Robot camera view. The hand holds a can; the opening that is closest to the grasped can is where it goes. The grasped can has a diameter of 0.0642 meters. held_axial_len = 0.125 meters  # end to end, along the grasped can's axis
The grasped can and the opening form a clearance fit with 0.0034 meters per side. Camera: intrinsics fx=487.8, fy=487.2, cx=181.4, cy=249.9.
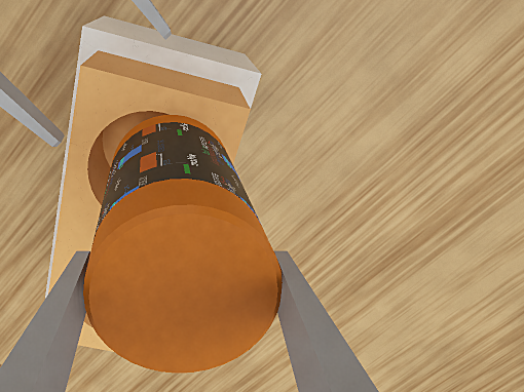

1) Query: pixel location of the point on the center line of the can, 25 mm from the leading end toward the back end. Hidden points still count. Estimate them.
[172, 189]

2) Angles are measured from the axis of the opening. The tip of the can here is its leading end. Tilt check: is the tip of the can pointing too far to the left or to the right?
left

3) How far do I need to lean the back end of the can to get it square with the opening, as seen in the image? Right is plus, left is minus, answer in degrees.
-2.9°

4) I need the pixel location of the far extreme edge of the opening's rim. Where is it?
[144, 228]

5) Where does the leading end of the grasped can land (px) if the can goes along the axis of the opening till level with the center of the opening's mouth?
[171, 166]

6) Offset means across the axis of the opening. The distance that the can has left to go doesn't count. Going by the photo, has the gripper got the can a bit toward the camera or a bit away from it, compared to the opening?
A bit toward the camera, 6.0 mm.

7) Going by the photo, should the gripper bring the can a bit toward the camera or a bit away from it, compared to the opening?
A bit away from the camera, 6.0 mm.

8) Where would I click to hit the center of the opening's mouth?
[150, 173]

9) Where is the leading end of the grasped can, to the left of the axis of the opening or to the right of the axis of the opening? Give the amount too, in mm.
11.5 mm right

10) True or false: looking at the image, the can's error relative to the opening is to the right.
True

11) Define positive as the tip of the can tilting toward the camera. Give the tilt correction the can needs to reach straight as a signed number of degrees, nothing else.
1.7

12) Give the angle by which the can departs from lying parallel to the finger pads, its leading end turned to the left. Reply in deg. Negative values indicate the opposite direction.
3.1

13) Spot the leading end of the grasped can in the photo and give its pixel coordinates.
[170, 173]

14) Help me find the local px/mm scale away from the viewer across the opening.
1.7
